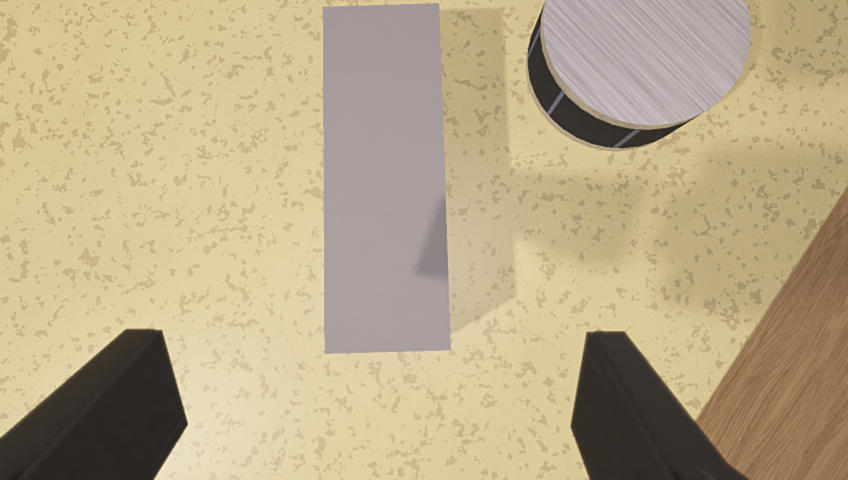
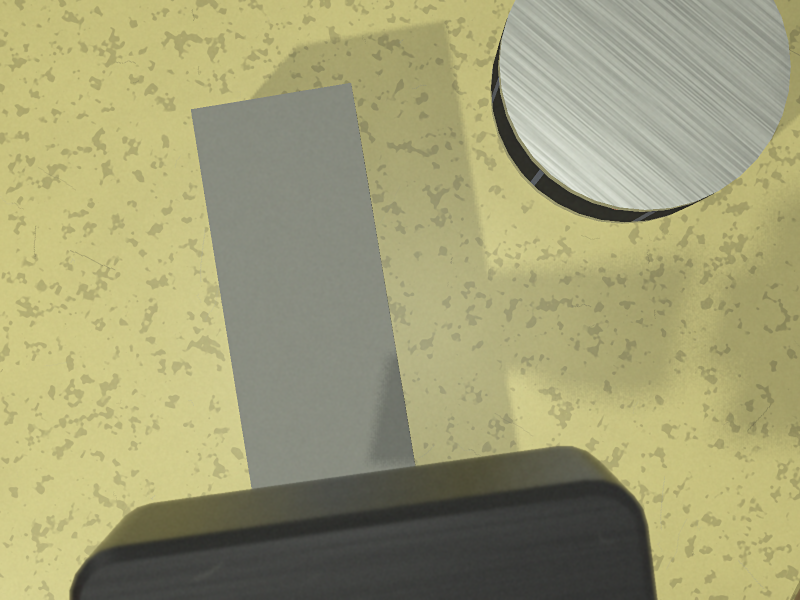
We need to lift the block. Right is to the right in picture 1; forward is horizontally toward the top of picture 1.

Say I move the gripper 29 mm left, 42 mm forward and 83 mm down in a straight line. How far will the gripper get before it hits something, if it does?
About 85 mm
